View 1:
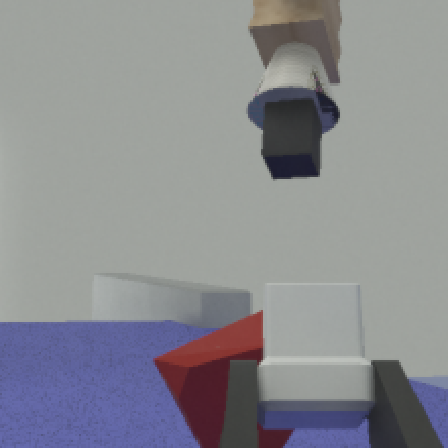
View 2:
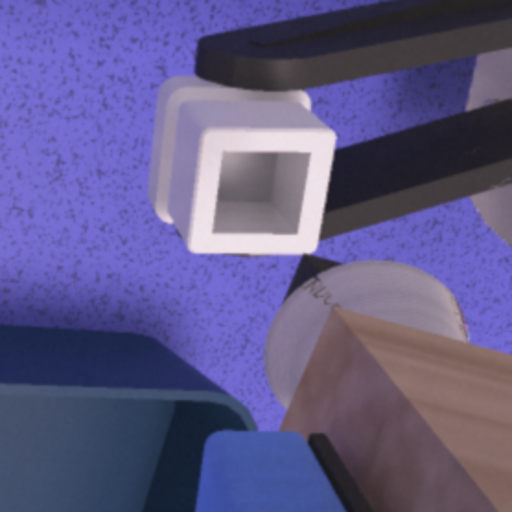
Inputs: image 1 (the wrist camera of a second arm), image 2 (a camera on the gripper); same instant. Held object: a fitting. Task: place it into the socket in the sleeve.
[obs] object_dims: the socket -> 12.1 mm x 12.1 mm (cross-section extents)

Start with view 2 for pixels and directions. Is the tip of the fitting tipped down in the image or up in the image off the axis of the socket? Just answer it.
down

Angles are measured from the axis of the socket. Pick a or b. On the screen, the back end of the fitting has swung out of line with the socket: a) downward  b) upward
b

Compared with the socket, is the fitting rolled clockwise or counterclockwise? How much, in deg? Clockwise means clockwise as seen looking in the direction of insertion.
clockwise, 14.2°

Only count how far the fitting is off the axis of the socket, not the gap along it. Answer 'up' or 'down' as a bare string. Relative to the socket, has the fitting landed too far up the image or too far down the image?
down

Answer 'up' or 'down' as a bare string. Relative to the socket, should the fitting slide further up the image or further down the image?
up

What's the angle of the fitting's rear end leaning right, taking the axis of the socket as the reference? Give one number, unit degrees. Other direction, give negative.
-2.6

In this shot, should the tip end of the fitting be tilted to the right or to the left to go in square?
It should be tilted to the left.

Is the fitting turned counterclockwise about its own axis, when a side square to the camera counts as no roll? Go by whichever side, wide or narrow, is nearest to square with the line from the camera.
yes
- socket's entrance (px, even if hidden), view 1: [309, 297]
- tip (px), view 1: [290, 167]
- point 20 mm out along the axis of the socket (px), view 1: [307, 205]
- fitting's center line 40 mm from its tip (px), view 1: [298, 17]
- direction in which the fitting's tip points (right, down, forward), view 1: [-0.07, 0.89, -0.45]
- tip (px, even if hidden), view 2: [327, 304]
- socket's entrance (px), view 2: [260, 193]
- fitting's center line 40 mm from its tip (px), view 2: [470, 481]
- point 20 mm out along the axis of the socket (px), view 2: [306, 249]
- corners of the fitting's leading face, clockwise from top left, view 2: [303, 253], [386, 276], [351, 353], [270, 331]
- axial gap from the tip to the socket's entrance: 29 mm
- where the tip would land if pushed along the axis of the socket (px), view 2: [259, 215]
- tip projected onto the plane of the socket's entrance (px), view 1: [293, 297]

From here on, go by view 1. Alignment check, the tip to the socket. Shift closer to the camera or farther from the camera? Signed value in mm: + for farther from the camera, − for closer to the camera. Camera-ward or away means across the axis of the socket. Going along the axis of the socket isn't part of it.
0

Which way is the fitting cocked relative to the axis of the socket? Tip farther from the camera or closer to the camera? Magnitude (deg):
closer, 2.8°

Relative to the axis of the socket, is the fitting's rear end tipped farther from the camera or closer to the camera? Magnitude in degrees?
farther, 2.8°
